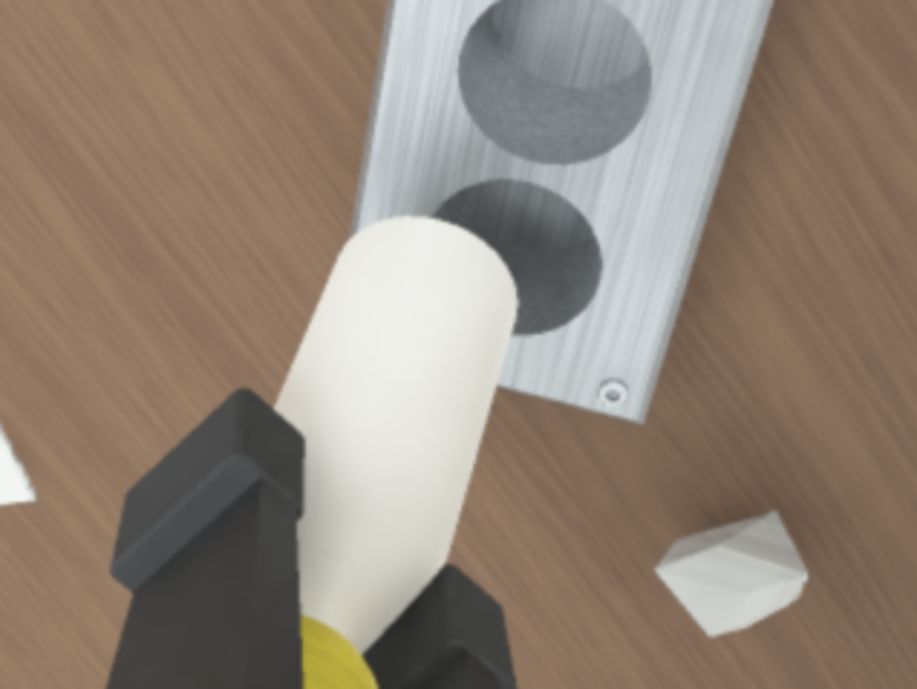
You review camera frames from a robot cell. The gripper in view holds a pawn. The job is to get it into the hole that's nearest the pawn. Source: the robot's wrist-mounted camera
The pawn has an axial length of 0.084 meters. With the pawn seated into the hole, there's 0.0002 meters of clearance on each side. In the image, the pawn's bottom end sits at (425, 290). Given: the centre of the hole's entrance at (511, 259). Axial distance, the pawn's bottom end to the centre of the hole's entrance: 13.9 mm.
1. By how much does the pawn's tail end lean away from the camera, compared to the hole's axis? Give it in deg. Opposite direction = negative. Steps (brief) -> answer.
If it were straight, the pawn would be seen about 34° from end-on
It's seen about 41° from end-on
Its tail end leans 41 - 34 = 7° farther from the camera, so its leading end points closer to the camera
So: +7
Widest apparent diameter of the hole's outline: 181 px
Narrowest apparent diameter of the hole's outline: 153 px
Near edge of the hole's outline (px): (539, 185)
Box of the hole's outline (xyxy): [422, 179, 601, 335]
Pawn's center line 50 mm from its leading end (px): (329, 561)
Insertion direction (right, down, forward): [0.26, -0.54, 0.80]
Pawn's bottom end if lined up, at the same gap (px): (494, 311)
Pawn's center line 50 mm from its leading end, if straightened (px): (332, 521)
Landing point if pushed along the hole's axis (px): (445, 240)
